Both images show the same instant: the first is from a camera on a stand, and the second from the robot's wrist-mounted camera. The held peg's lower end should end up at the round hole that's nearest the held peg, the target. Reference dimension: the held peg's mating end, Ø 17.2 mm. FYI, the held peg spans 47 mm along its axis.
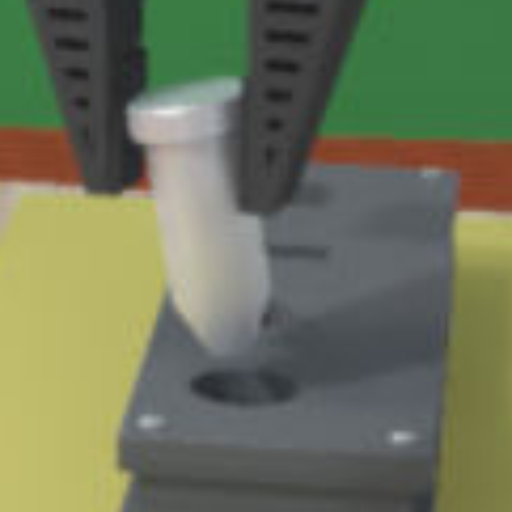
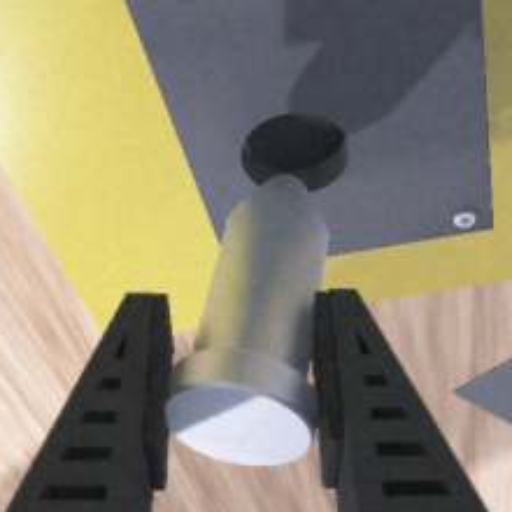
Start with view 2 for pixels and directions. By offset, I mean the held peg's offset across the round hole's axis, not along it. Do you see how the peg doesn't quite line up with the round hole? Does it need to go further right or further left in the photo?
It needs to go further right.
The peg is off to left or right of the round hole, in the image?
Left
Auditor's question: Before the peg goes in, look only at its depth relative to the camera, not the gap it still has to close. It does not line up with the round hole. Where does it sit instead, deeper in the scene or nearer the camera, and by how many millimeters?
Deeper in the scene, 1.5 mm
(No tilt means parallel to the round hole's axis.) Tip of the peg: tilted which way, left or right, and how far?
11.4° to the right
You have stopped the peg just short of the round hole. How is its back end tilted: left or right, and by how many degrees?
Left, 11.4°
